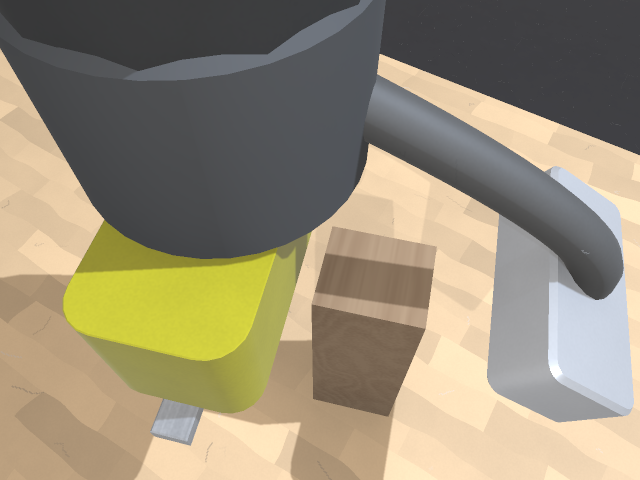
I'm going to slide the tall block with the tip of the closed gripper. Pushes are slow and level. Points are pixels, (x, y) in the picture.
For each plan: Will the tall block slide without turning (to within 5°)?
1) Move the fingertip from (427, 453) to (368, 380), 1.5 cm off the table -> Yes
